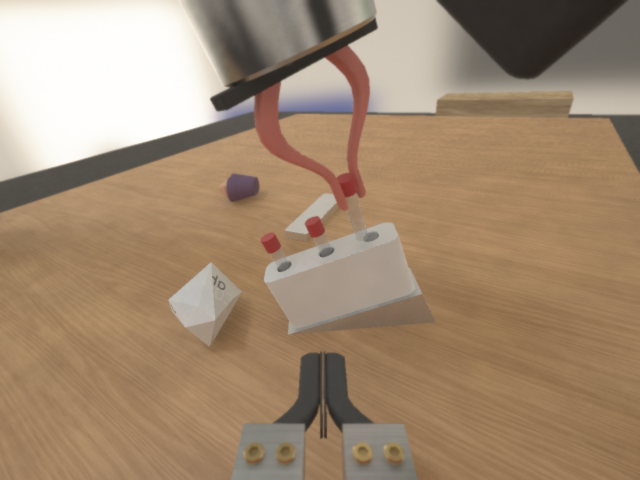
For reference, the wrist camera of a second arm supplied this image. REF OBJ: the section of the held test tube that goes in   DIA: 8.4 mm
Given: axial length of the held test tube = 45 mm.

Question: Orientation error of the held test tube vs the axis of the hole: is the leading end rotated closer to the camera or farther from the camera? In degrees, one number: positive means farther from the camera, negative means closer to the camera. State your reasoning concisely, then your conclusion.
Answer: If it were straight, the held test tube would be seen about 58° from end-on
It's seen about 50° from end-on
Its back end leans 58 - 50 = 8° closer to the camera, so its leading end points farther from the camera
Answer: 8
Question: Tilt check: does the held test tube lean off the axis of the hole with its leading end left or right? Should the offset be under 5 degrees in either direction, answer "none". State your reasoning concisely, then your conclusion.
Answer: Leading end at [362, 237]
30 mm back along its center line: [350, 199]
If it were straight, that would be at [347, 197]
The difference has a component of 2.7 px right
At about 1.7 px/mm, that's 2.7 / 1.7 = 1.6 mm
Its back end leans asin(1.6 / 30) = 3° that way, so its leading end points left
Answer: none
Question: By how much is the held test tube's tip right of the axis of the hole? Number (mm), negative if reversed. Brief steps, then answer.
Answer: Leading end at [362, 237], hole at [370, 236]
Gap along the axis ≈ 2.9 mm
Pushed straight in, it lands at [363, 240]
Its miss has a component of 8.3 px left
Scale that way ≈ 1.54 px/mm
Offset = 8.3 / 1.54 = 5.4 mm
Answer: -5.4
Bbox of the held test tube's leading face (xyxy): [356, 233, 368, 241]
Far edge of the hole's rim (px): [369, 232]
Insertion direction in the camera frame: [0.37, 0.79, 0.49]
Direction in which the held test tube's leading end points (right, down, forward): [0.31, 0.73, 0.61]
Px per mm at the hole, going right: 1.5
